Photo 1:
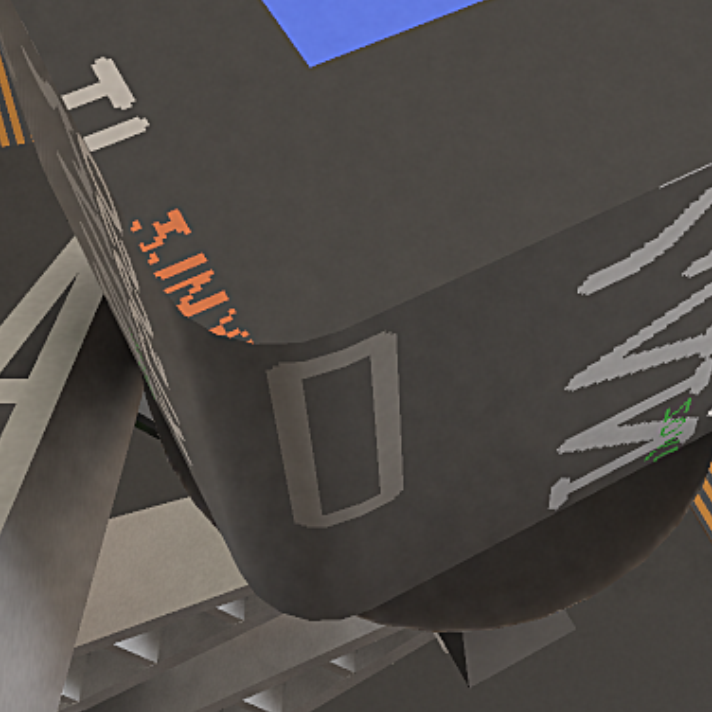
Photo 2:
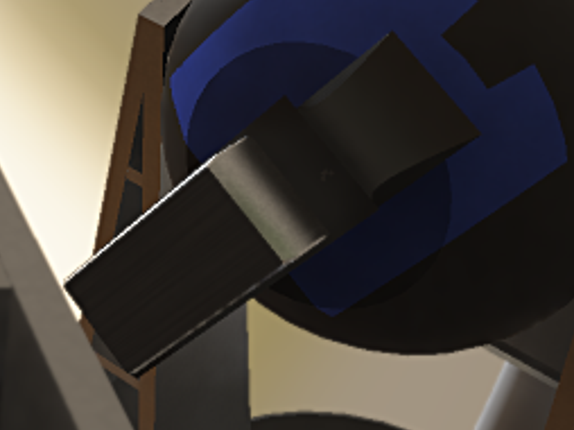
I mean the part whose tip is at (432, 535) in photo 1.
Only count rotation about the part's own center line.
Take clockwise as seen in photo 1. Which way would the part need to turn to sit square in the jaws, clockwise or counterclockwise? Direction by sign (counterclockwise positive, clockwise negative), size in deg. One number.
-29
